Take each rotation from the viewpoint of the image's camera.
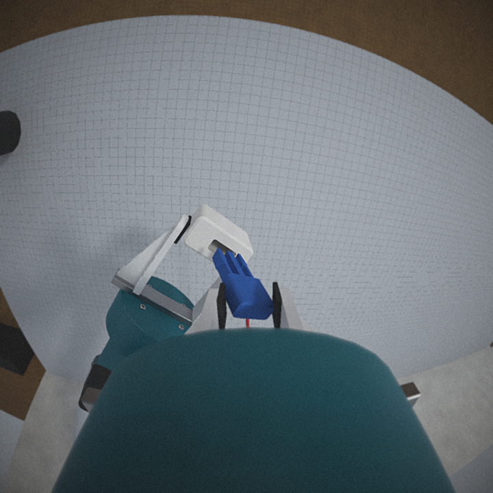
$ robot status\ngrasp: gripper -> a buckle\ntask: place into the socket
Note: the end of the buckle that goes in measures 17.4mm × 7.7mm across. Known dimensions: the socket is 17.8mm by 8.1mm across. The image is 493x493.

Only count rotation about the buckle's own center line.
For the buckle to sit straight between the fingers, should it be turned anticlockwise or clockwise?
Anticlockwise
